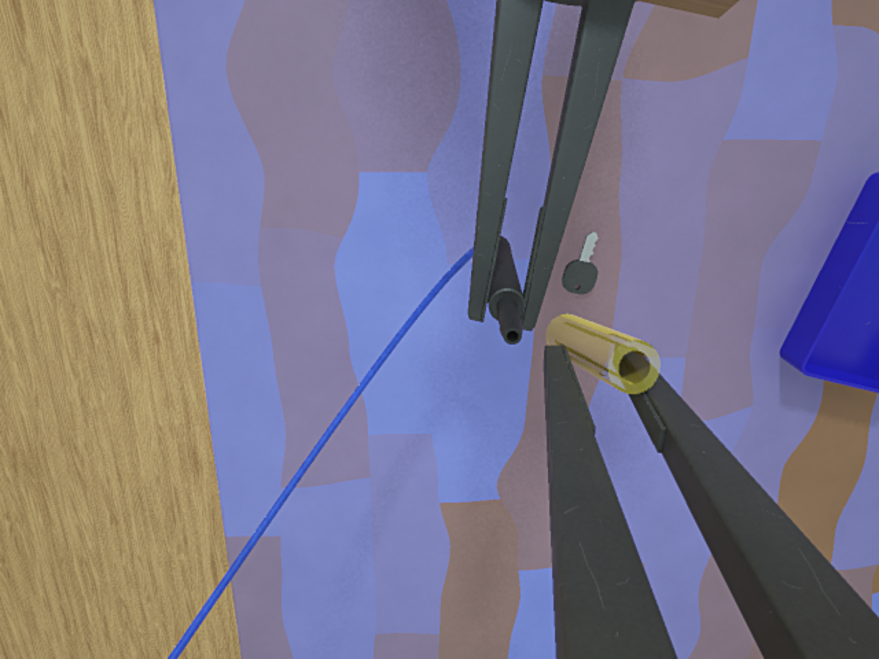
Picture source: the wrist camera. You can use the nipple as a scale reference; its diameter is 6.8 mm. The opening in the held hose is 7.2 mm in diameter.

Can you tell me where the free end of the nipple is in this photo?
[512, 336]
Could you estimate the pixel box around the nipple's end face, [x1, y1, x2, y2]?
[503, 327, 521, 344]
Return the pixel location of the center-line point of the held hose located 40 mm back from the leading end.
[627, 363]
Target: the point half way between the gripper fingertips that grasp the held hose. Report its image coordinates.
[588, 353]
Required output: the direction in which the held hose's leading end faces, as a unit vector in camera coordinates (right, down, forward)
[-0.15, -0.14, 0.98]
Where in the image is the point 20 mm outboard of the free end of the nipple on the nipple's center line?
[518, 366]
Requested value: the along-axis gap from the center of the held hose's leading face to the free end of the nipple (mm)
1.8 mm
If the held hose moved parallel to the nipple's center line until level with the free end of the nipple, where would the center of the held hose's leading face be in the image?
[564, 332]
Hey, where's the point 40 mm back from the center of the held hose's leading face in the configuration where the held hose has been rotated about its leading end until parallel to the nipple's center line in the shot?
[593, 404]
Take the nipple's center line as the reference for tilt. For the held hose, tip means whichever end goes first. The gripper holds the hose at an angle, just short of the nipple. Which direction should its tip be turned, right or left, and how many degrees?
Right, 13.7 degrees
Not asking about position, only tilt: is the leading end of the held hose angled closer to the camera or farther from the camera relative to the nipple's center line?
Farther
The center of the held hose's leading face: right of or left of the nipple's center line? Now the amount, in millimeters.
Right, 14.4 mm
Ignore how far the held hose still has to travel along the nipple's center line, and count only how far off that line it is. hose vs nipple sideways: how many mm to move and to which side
14.4 mm, left
